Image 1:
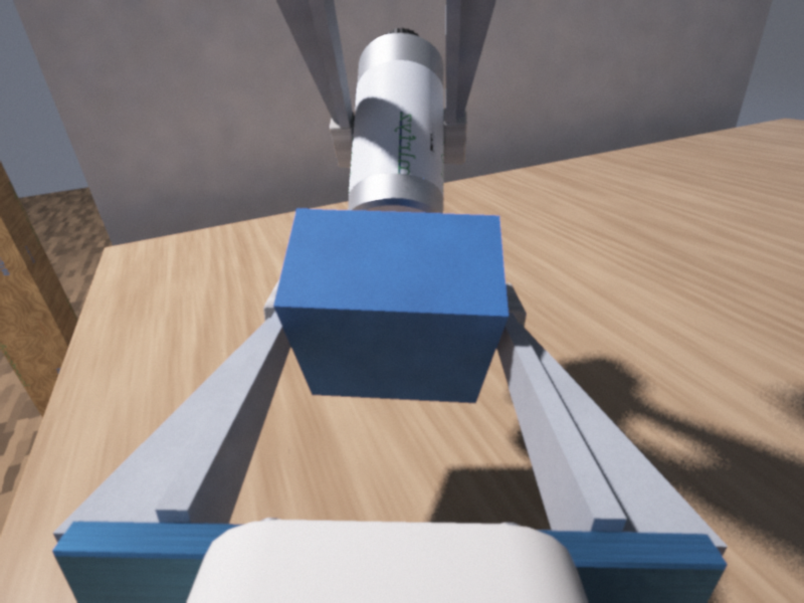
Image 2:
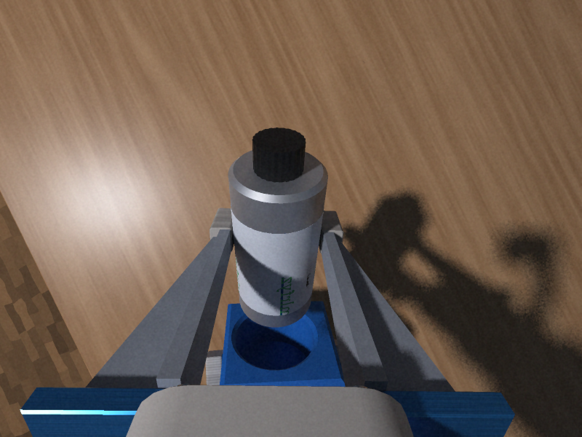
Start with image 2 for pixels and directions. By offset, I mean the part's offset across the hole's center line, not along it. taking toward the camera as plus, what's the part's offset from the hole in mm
-2.6 mm

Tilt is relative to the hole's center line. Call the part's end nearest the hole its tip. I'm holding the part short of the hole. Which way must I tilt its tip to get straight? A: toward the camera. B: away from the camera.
A

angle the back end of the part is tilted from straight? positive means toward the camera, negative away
+15°

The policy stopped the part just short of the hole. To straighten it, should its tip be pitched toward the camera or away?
Its tip should be pitched toward the camera.
